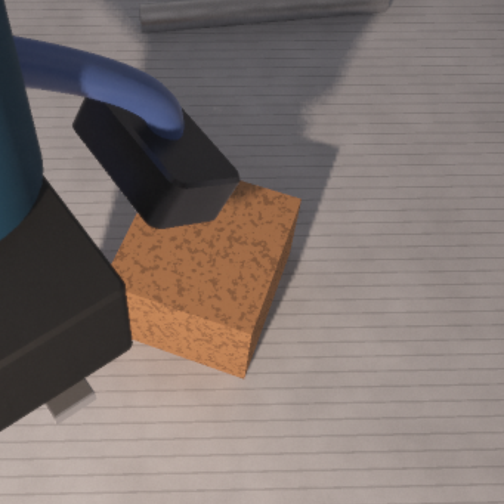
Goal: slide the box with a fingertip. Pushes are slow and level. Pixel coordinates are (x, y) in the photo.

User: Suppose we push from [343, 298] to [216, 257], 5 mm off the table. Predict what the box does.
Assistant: It slides, and turns counterclockwise by about 30° (seen from above).
